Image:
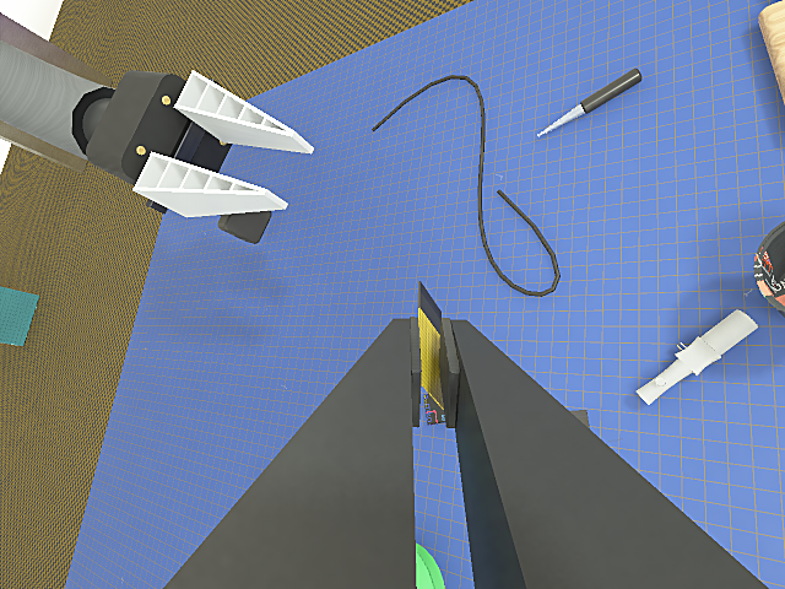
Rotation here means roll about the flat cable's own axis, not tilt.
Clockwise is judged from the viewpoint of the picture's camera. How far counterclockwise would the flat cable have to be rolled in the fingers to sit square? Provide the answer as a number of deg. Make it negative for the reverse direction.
-28

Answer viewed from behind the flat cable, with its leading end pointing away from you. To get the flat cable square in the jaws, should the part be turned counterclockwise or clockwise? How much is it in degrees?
Clockwise, 28°

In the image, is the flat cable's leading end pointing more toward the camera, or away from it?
Away

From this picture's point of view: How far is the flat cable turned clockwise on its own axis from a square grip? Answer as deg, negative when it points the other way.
-28

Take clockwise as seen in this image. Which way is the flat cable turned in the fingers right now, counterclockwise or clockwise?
Counterclockwise
